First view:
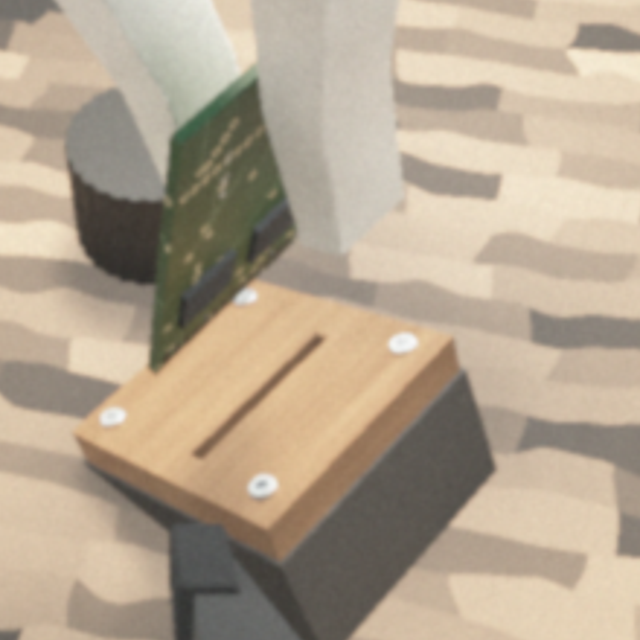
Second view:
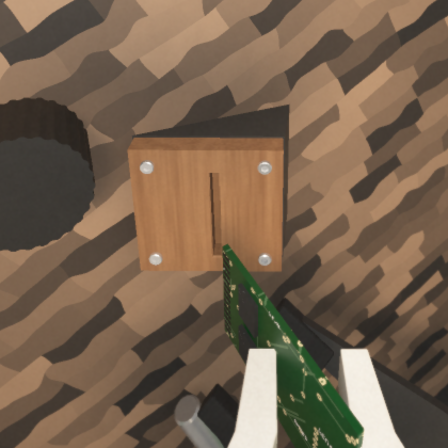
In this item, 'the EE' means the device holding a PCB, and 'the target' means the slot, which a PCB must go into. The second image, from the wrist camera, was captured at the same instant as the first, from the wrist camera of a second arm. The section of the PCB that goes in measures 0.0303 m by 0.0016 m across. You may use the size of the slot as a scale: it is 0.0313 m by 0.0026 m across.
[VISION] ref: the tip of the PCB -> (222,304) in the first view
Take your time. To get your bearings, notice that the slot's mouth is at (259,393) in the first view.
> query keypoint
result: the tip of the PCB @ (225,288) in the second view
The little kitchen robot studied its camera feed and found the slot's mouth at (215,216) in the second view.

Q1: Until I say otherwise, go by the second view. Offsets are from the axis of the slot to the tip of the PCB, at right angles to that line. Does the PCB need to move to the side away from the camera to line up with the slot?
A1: No
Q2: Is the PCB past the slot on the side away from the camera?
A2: Yes
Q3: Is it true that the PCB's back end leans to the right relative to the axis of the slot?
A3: yes
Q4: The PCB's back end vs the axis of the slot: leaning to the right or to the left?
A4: right
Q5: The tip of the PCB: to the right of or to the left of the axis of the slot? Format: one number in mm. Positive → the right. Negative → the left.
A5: 5.7
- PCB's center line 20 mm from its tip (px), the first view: (239,224)
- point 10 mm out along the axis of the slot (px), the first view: (242,346)
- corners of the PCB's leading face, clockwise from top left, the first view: (147,368), (284,237), (292,243), (155,376)
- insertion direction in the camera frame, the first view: [0.34, 0.71, 0.62]
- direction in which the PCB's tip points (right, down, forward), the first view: [-0.04, 0.39, 0.92]
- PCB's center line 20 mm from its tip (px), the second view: (266,349)
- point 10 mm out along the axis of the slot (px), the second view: (211,239)
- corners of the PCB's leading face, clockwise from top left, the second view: (221,245), (227,243), (229,326), (224,329)
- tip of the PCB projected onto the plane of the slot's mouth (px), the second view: (232,228)
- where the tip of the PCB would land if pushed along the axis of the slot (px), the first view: (265,419)
